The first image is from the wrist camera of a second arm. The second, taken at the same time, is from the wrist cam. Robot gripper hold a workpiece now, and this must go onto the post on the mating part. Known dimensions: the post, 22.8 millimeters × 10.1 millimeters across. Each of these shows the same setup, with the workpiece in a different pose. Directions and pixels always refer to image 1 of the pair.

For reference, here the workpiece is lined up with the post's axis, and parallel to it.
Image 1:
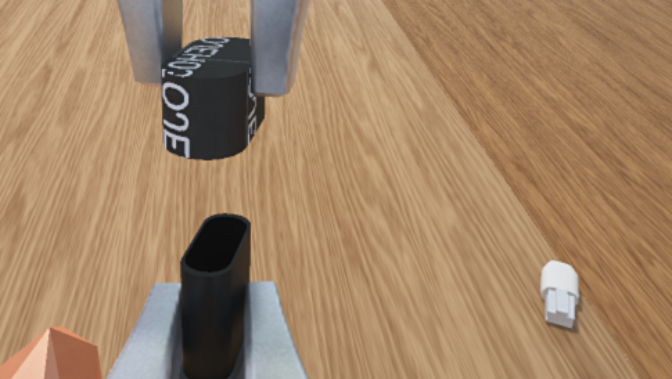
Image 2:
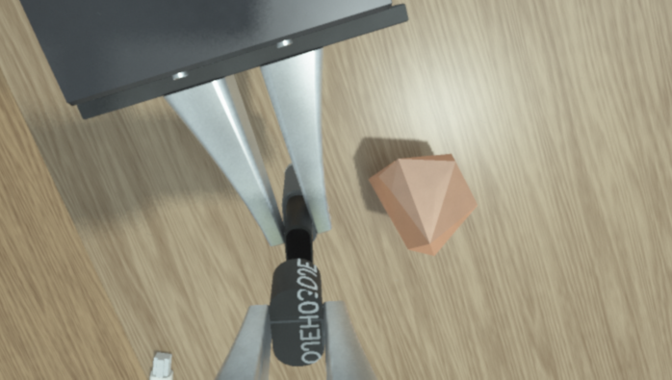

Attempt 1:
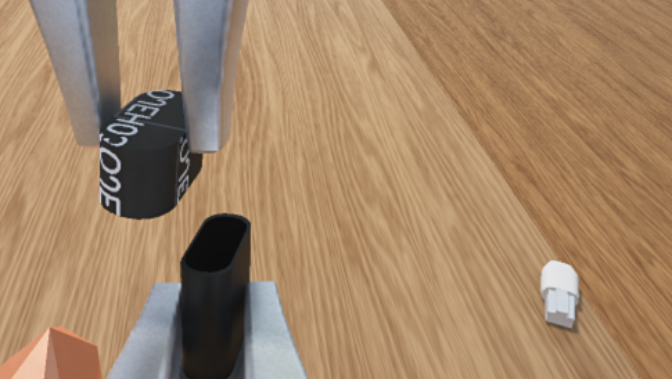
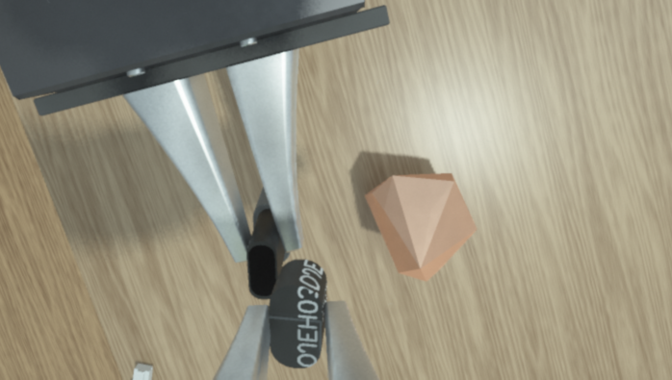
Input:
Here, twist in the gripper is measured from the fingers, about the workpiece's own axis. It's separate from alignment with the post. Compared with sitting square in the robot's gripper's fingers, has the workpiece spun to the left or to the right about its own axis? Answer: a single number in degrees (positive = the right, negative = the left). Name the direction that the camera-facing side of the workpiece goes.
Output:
-3.5

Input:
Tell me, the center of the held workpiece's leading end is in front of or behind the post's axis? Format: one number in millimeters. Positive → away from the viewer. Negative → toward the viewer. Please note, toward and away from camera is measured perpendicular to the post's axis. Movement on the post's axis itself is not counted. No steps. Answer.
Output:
7

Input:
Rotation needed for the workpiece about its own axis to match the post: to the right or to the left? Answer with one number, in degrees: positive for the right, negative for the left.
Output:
1.2

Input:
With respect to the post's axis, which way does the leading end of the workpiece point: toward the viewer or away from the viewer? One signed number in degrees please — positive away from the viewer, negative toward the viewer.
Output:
4.3

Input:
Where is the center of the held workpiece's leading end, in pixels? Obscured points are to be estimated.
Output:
[153, 181]

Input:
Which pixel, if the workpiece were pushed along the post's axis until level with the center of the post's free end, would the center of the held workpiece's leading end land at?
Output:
[155, 225]

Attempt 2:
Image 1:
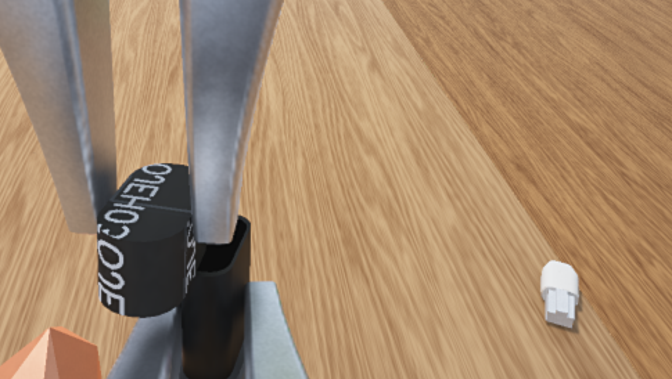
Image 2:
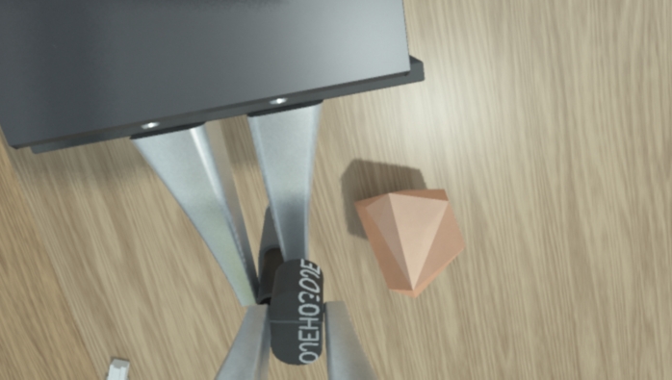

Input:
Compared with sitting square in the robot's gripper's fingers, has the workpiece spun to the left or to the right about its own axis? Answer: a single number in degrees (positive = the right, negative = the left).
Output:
-2.9

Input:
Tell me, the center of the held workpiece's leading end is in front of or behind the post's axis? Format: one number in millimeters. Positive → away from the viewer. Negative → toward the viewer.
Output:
-8

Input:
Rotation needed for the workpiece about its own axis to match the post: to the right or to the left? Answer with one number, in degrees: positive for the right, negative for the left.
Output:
-3.0

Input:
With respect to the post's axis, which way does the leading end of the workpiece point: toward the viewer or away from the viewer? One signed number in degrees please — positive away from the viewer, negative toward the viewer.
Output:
0.9

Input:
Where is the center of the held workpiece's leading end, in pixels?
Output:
[155, 268]

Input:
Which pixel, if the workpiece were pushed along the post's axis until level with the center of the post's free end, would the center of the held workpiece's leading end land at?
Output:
[155, 270]

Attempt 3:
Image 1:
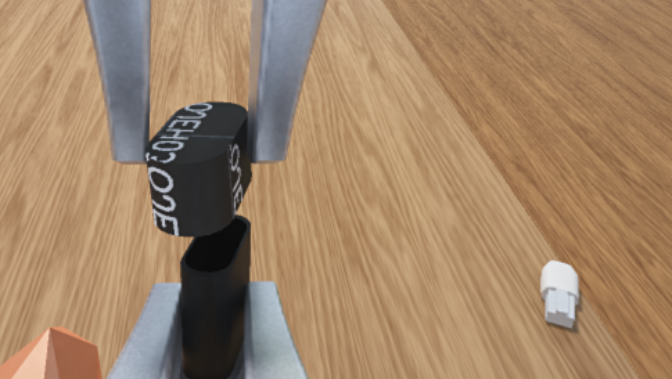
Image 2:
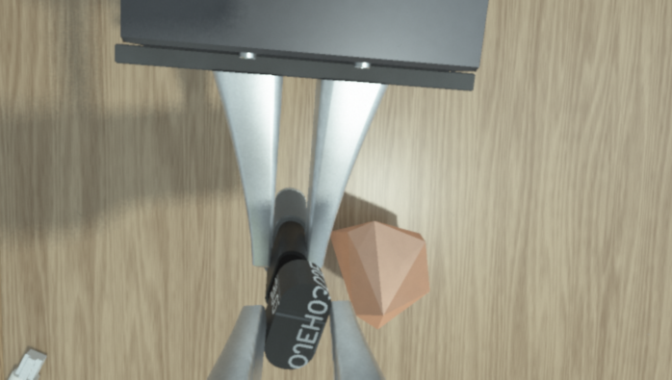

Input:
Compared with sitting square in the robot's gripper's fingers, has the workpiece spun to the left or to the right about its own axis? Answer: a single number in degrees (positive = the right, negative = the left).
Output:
-20.9

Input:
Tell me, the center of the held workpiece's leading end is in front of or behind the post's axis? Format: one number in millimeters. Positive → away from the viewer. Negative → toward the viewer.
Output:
1

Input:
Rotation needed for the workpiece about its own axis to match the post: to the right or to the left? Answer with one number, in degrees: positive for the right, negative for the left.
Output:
-0.5

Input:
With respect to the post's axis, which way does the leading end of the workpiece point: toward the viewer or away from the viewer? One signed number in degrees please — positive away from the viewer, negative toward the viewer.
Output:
1.5

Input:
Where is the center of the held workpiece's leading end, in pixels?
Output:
[205, 197]

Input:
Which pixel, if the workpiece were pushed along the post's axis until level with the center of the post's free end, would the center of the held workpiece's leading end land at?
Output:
[206, 240]

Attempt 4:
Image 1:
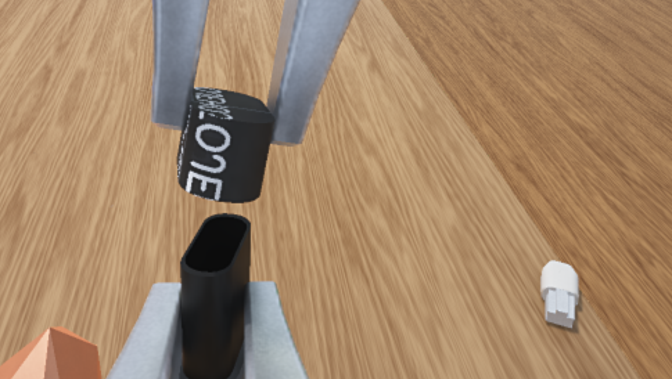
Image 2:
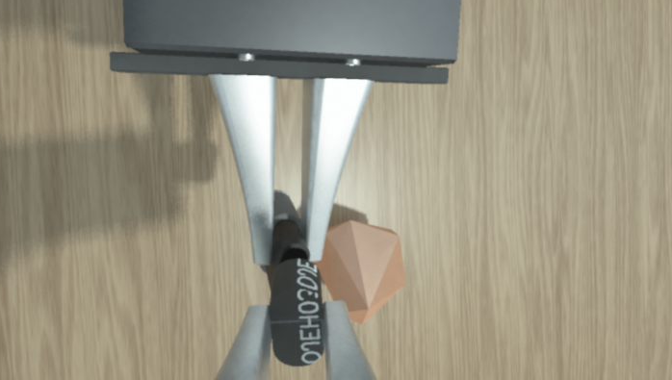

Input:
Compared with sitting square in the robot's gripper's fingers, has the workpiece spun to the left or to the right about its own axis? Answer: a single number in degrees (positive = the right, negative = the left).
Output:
0.0

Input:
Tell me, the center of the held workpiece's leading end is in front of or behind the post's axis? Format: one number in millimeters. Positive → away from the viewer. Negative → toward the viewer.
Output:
0

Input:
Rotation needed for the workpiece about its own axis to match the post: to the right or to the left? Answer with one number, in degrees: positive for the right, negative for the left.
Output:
-20.2

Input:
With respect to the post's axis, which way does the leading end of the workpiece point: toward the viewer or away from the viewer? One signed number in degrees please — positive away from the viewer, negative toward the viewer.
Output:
-8.6

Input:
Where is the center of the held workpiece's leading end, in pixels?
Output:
[216, 176]

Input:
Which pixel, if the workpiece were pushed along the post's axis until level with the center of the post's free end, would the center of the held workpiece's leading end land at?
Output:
[216, 242]
